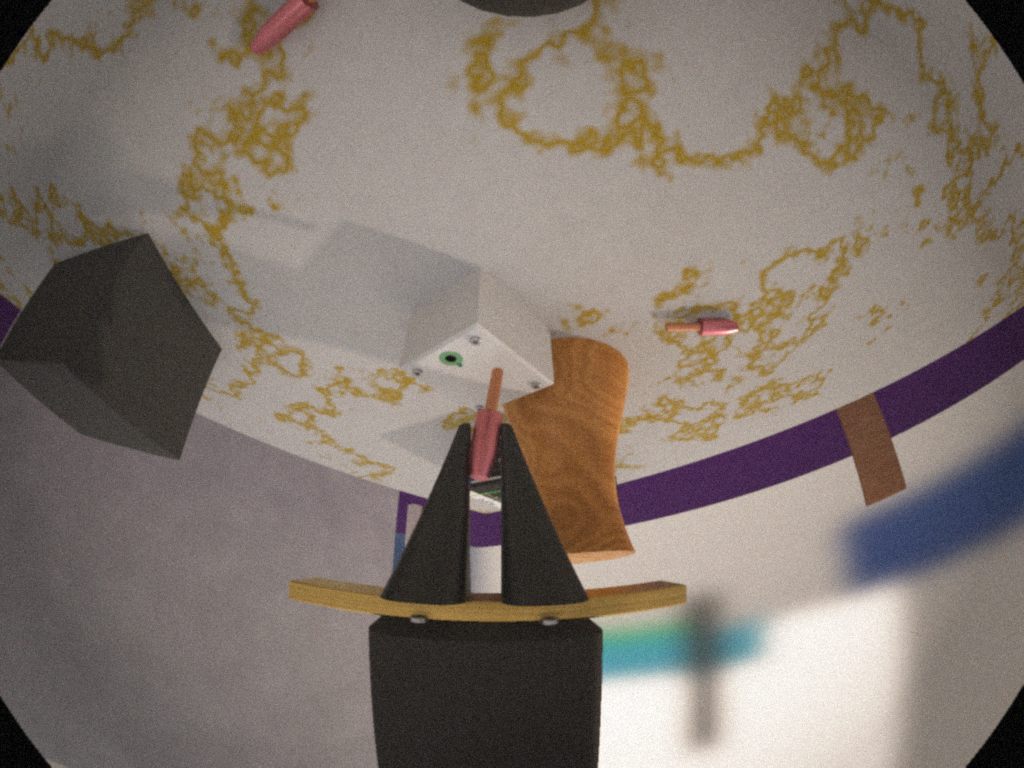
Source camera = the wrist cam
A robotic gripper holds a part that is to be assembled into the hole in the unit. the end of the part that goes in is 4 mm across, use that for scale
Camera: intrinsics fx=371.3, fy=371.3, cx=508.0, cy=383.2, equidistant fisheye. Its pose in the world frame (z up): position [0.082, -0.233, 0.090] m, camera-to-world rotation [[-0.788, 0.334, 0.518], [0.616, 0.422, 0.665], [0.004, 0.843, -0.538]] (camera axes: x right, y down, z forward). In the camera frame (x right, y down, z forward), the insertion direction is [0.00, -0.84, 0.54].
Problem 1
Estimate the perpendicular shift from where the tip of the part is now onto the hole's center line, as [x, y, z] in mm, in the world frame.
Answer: [18.4, -5.7, 0.0]
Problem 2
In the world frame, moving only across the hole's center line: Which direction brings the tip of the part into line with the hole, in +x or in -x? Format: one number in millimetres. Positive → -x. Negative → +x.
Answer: -18
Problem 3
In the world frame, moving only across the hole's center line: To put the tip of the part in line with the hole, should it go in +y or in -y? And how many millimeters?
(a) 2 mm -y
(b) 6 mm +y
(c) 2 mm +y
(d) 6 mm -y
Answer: d
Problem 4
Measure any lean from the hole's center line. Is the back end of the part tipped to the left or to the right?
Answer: left
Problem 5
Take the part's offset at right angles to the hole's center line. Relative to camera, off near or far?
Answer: Near
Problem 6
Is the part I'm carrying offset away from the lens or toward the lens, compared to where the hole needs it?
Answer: It's offset toward the lens.
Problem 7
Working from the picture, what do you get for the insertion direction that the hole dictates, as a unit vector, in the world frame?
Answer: [0.00, 0.00, -1.00]
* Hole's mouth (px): (450, 358)
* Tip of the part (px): (497, 369)
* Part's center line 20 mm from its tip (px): (488, 421)
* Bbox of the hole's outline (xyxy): [444, 355, 456, 362]
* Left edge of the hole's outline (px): (444, 358)
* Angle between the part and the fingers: 12°
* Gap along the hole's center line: 10 mm
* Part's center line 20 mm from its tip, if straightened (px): (497, 422)
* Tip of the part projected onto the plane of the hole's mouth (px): (498, 346)
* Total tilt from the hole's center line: 8°
